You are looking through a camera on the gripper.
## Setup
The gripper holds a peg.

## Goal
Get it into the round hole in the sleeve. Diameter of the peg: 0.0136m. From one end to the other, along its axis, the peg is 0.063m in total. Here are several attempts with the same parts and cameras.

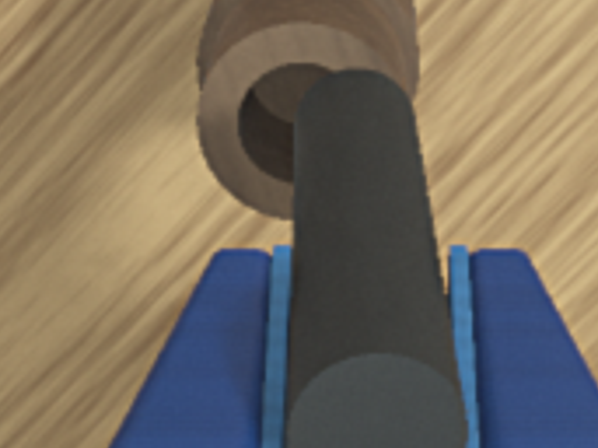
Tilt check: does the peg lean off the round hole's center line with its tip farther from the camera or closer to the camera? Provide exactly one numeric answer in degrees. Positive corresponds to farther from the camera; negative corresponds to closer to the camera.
-1

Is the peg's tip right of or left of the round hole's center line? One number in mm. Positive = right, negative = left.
+6.0
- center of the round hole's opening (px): (301, 124)
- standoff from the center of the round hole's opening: 0.4 mm

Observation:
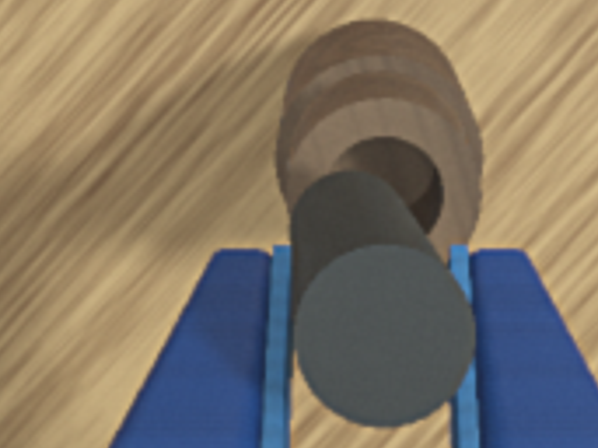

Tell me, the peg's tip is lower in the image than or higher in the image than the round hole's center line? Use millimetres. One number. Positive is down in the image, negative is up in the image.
+0.8

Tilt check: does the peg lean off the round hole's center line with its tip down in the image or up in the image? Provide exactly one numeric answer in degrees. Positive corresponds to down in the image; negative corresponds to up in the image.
+8

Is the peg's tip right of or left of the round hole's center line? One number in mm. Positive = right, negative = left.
-4.3
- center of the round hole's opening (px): (383, 195)

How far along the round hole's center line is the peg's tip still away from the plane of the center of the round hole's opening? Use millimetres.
Hard to tell when looking along the axis: roughly 4 to 25 mm. A side view would help.

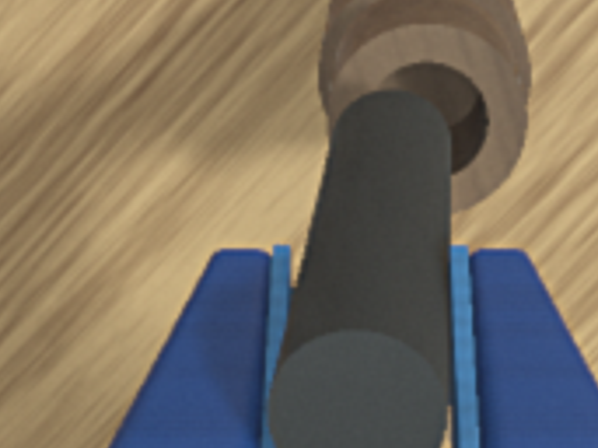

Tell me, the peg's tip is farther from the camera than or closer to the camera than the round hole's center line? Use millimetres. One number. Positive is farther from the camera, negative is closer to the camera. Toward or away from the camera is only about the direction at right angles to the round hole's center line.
+0.1

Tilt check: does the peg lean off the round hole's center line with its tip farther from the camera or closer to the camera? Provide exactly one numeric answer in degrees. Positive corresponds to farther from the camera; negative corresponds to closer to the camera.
-1

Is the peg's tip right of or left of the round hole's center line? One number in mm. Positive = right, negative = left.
-4.1
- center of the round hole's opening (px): (426, 121)
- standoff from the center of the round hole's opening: 9.2 mm

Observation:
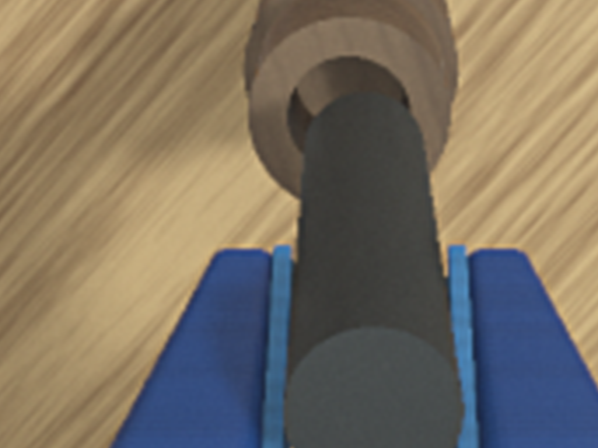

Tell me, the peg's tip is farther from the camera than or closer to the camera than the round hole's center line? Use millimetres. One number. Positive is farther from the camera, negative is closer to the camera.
+1.7

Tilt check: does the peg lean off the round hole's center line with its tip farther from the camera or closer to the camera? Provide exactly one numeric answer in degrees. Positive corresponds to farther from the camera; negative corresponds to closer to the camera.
0

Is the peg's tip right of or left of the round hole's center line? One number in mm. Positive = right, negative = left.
+1.8
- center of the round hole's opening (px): (349, 116)
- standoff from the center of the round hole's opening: 7.3 mm

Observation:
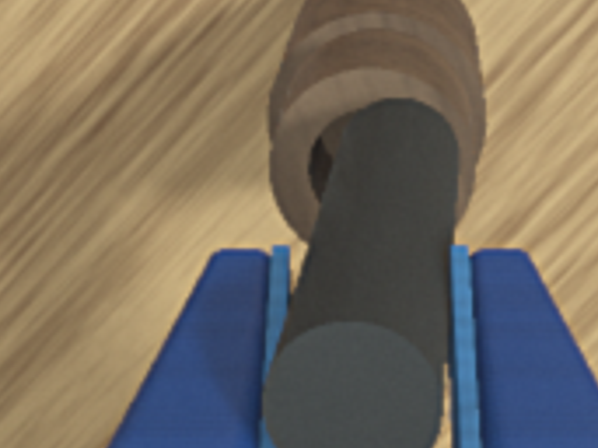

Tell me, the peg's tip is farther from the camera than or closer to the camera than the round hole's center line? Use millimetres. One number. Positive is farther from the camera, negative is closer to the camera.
-2.6

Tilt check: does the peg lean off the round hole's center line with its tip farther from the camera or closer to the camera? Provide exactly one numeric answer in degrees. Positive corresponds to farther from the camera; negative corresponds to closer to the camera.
0

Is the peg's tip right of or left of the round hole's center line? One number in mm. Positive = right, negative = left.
+2.9
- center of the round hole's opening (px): (372, 169)
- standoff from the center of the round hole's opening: 2.3 mm

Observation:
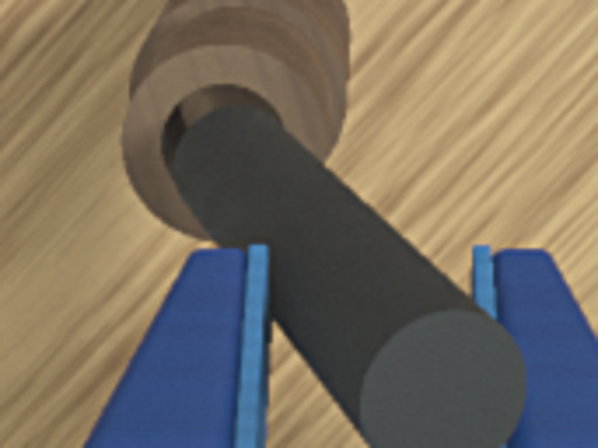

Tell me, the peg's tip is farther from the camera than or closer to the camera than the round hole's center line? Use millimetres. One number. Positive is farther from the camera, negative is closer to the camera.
0.0

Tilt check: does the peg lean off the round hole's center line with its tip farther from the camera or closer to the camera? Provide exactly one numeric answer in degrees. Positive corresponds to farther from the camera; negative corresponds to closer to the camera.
+6

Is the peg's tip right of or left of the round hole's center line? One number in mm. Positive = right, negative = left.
+1.6
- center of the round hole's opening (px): (224, 145)
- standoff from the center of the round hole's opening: 5.9 mm

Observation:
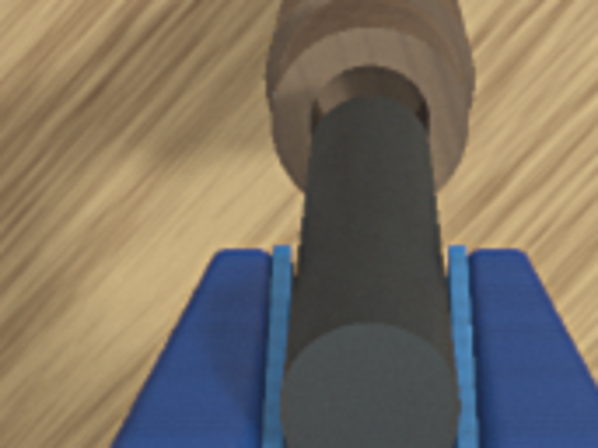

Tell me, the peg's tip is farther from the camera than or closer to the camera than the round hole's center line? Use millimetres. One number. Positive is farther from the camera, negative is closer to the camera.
0.0

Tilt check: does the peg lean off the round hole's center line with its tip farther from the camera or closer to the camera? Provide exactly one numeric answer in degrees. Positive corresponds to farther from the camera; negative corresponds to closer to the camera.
0

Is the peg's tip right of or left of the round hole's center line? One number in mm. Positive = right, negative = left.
0.0
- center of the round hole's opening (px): (370, 124)
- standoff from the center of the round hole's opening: 11.9 mm
